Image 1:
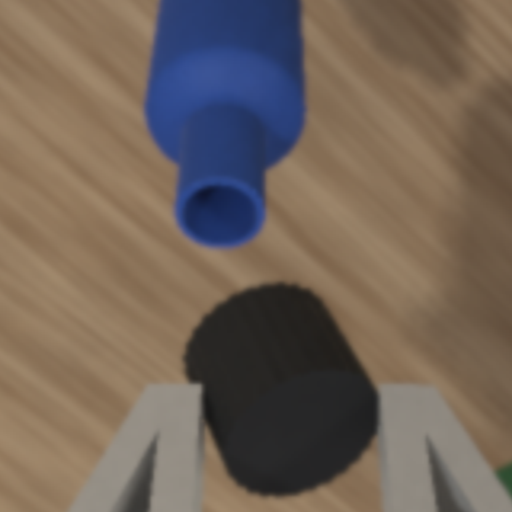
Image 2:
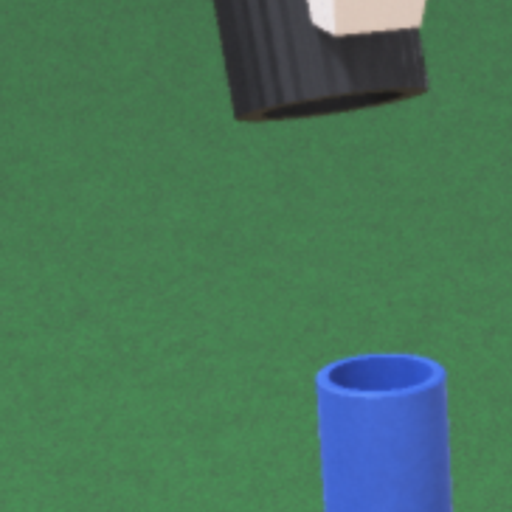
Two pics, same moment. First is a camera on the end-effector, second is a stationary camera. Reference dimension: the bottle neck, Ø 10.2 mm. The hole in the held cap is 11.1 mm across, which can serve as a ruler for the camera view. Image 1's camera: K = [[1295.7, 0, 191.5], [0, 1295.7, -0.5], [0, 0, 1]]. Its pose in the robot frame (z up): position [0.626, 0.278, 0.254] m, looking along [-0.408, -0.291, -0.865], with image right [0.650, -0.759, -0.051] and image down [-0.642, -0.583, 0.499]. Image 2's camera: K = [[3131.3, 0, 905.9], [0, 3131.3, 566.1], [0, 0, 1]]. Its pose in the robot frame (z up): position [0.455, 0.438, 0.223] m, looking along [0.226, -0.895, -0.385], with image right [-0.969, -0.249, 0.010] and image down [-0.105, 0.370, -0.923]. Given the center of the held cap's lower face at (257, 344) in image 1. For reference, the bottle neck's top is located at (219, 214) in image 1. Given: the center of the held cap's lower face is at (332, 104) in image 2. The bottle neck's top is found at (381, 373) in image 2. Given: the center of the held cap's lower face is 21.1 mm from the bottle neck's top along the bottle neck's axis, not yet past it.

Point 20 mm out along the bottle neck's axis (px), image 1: (213, 345)
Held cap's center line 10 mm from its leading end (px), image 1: (296, 419)
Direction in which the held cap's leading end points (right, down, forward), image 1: [-0.31, -0.46, 0.83]
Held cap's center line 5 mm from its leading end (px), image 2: (321, 41)
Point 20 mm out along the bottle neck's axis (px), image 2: (367, 129)
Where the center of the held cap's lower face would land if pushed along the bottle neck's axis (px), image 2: (348, 360)
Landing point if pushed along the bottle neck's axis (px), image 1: (259, 206)
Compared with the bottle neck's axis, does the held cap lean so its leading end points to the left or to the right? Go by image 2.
Right
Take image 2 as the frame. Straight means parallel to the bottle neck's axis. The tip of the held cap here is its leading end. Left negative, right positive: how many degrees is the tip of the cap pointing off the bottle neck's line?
7°
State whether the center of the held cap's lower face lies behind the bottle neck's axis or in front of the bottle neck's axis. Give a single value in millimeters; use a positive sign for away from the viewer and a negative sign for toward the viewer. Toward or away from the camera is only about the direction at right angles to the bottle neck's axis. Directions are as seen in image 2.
3.8
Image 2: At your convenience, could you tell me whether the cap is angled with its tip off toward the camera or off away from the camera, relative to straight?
Toward
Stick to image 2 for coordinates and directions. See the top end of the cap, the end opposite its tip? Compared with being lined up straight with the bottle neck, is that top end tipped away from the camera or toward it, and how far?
Away from the camera, 20 degrees.
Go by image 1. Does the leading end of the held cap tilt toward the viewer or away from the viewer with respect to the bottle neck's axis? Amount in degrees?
1° away
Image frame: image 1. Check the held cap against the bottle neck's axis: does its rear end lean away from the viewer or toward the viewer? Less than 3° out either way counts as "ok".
ok
